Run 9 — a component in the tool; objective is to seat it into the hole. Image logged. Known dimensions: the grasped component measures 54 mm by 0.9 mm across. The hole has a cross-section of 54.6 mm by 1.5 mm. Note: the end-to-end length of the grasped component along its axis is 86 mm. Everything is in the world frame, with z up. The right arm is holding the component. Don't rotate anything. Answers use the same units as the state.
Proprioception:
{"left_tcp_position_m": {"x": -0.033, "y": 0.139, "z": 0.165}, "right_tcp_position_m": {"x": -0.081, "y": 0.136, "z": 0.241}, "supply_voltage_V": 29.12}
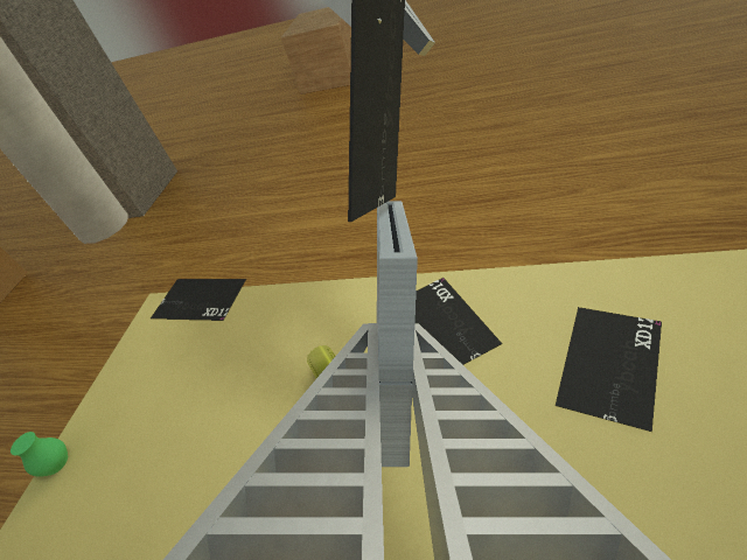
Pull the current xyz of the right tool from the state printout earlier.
{"x": -0.081, "y": 0.136, "z": 0.241}
